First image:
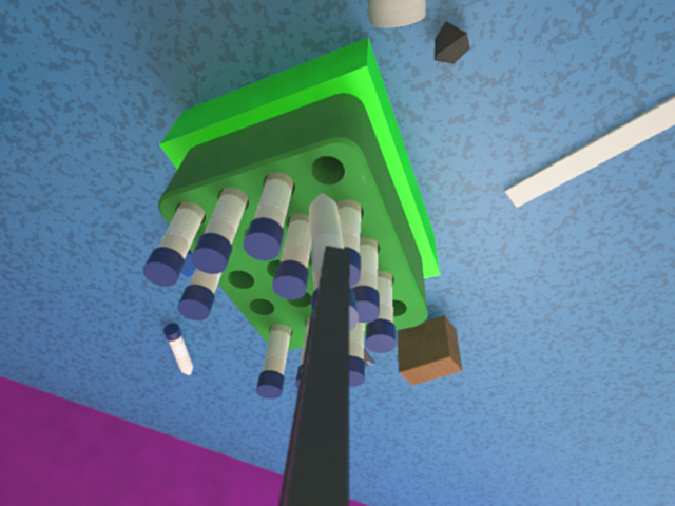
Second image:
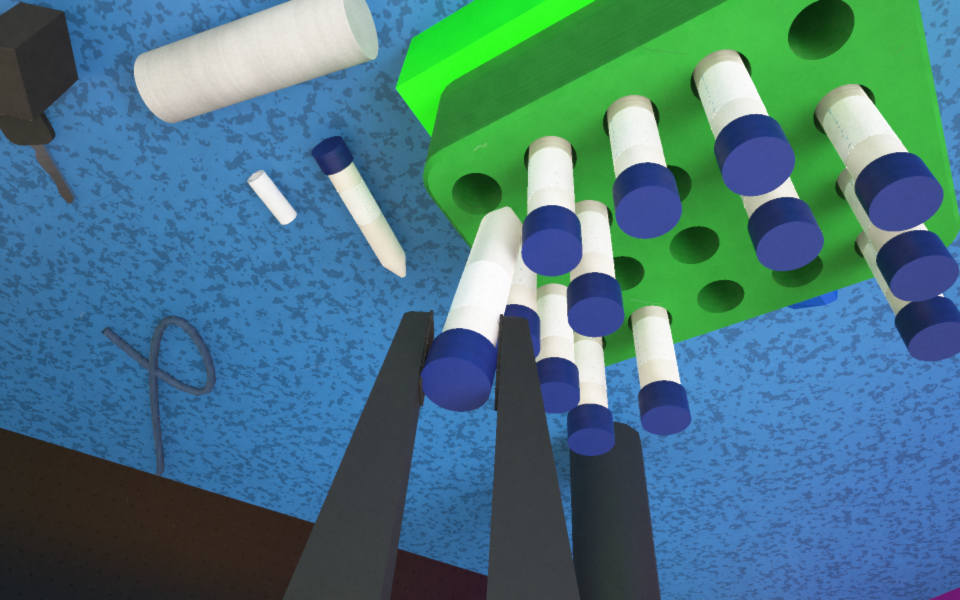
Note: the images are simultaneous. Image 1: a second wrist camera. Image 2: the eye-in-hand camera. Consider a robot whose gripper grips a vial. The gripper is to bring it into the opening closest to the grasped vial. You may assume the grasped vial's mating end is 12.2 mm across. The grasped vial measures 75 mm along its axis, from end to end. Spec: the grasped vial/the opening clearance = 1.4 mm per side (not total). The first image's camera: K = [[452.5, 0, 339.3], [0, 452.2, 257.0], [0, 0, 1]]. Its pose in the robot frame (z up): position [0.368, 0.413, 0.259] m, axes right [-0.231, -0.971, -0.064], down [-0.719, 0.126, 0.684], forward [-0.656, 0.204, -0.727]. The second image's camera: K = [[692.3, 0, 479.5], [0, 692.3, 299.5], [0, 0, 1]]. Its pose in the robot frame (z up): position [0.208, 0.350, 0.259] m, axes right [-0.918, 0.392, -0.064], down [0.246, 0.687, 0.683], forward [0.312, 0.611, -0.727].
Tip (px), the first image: (321, 196)
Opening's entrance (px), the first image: (327, 170)
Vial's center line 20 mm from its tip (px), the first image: (324, 221)
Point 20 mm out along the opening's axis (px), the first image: (323, 197)
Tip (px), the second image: (507, 211)
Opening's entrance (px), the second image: (477, 194)
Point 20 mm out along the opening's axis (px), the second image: (472, 235)
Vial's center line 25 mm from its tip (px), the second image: (493, 256)
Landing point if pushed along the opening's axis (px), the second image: (507, 197)
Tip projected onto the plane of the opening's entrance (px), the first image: (323, 187)
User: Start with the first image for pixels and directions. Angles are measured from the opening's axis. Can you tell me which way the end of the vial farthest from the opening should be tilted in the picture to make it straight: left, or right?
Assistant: Left
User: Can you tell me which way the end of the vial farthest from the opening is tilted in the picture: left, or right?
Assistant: Right
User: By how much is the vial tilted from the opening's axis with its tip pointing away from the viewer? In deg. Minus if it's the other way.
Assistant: 6
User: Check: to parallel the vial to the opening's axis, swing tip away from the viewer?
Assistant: No
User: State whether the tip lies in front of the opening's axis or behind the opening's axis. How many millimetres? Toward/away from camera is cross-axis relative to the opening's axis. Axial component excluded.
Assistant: 9 mm behind
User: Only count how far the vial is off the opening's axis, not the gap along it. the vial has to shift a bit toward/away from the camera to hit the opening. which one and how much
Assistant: toward, 9 mm
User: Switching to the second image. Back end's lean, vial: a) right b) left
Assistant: b
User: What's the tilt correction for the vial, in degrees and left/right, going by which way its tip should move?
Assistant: 7° left
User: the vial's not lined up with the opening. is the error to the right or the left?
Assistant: to the right
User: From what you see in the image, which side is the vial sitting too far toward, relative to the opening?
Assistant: The right
